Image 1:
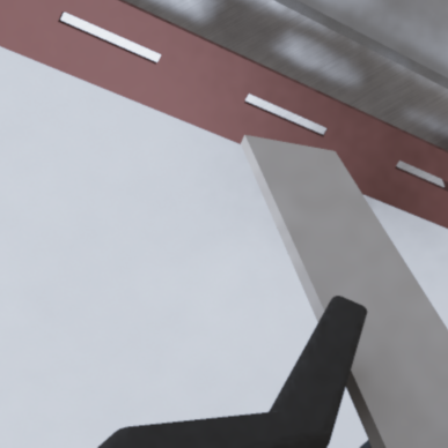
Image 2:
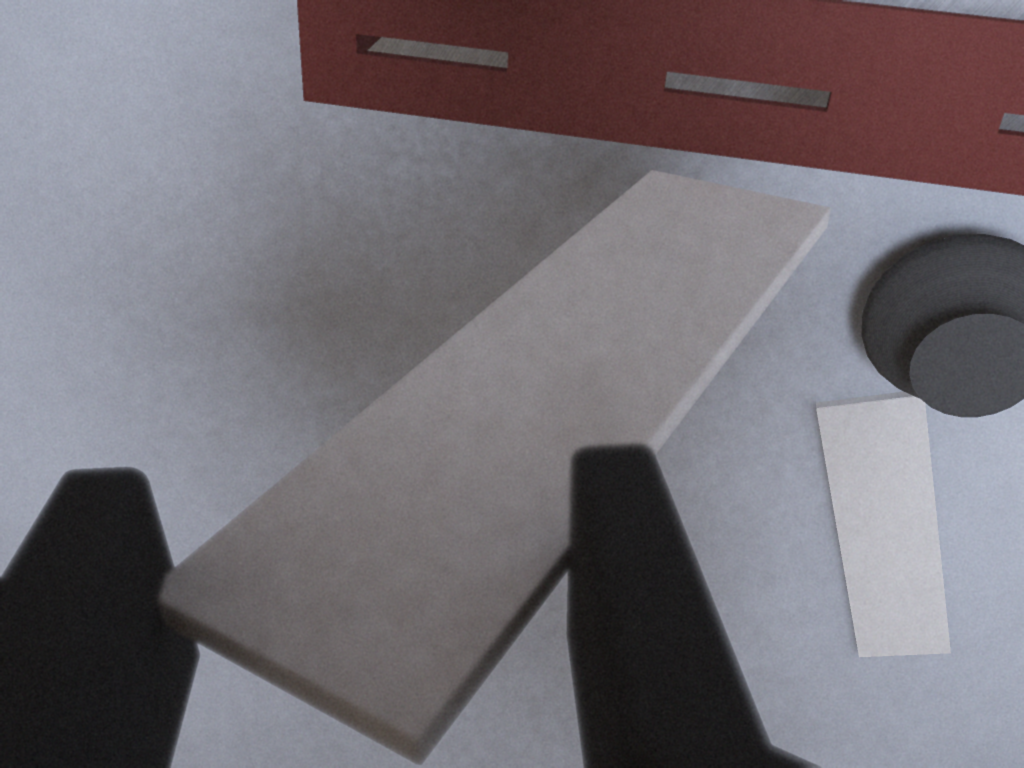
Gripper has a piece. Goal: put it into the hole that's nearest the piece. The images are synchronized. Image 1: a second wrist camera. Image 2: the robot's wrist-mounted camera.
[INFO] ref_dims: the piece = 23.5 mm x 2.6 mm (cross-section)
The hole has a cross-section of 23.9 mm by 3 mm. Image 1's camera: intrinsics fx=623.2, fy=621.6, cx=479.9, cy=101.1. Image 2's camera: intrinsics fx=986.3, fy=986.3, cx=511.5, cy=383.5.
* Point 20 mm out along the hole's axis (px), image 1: (283, 147)
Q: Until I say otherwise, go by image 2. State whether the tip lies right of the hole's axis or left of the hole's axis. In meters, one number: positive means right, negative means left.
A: -0.0009
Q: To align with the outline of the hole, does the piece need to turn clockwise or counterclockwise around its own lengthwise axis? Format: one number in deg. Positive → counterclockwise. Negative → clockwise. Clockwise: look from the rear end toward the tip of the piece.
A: -4
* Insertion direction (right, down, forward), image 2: [0.20, -0.56, 0.80]
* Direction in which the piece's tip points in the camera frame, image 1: [-0.50, -0.47, 0.72]
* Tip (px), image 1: (289, 147)
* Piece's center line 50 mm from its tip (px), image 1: (366, 289)
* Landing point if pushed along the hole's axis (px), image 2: (739, 119)
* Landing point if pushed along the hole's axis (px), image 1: (294, 104)
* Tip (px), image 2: (737, 197)
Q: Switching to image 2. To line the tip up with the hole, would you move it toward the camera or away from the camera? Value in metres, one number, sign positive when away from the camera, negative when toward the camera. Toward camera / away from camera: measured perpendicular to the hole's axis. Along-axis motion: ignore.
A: -0.0042
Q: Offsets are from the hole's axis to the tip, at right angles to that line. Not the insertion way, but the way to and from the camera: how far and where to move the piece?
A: 4.2 mm closer to the camera
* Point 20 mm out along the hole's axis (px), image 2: (745, 141)
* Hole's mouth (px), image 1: (287, 116)
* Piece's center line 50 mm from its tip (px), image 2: (542, 397)
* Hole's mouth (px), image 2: (746, 91)
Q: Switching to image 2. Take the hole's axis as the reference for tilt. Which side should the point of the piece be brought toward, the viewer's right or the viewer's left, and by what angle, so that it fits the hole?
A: The viewer's left, 20°
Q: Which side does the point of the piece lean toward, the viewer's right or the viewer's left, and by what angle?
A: The viewer's right, 20°
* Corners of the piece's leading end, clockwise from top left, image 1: (244, 134), (334, 150), (330, 159), (240, 143)
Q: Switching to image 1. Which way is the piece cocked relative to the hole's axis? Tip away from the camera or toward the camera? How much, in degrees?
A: Toward, 5 degrees
